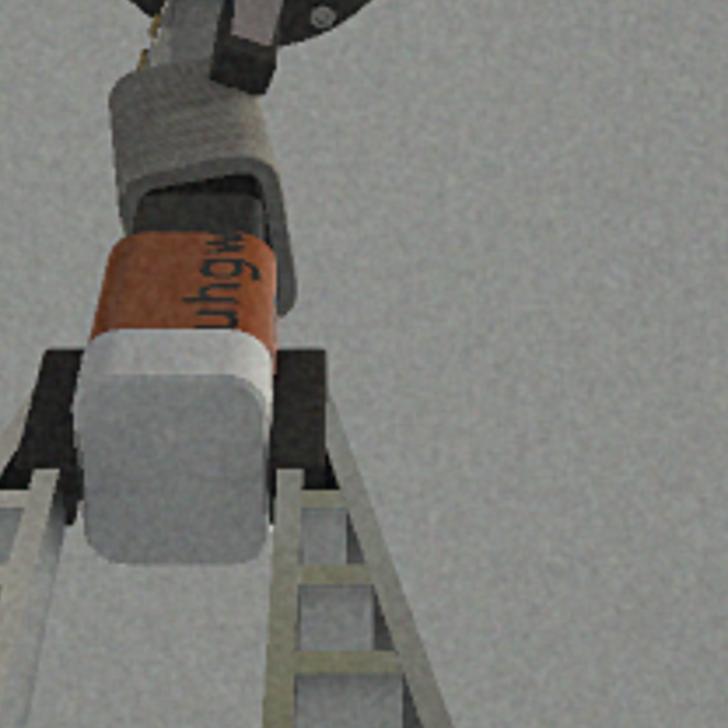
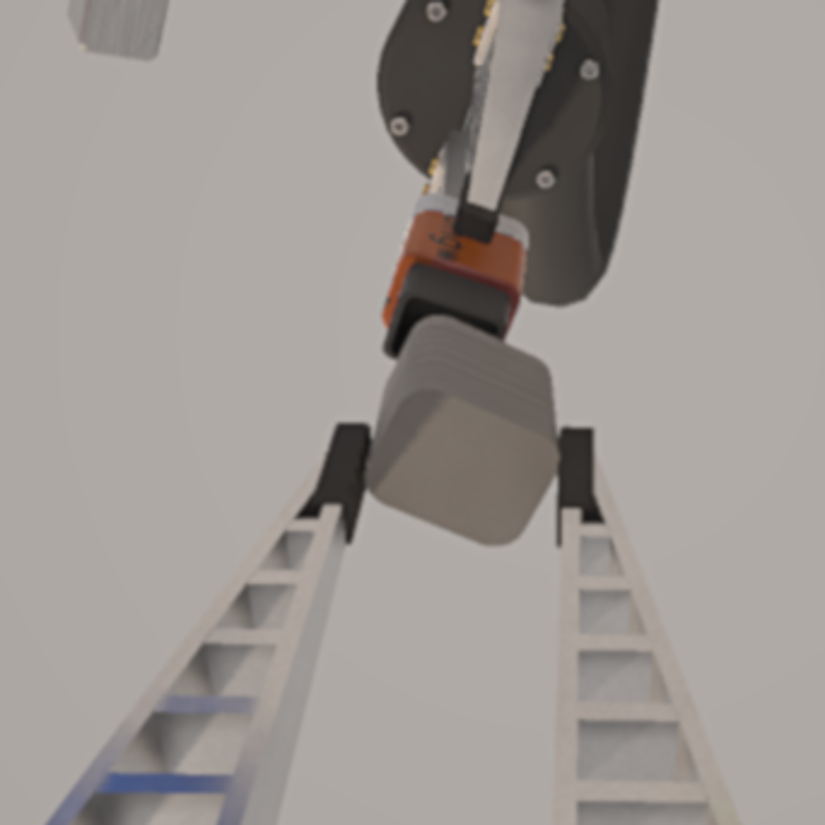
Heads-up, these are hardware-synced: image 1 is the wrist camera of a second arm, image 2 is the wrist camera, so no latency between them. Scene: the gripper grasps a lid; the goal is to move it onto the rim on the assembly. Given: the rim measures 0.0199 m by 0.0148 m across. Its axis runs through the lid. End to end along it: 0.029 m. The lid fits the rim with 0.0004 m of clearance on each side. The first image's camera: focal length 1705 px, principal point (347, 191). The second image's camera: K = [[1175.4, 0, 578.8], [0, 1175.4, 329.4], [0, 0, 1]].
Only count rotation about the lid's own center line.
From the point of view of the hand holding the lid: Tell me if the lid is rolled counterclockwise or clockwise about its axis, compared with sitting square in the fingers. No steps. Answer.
Clockwise
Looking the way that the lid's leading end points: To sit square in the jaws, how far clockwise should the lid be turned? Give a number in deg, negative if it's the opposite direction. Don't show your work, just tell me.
-26.7
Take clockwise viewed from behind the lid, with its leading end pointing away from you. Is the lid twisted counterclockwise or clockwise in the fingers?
Clockwise
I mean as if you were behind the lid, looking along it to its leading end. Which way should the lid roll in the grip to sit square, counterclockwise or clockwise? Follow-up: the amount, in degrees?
26.7 degrees counterclockwise
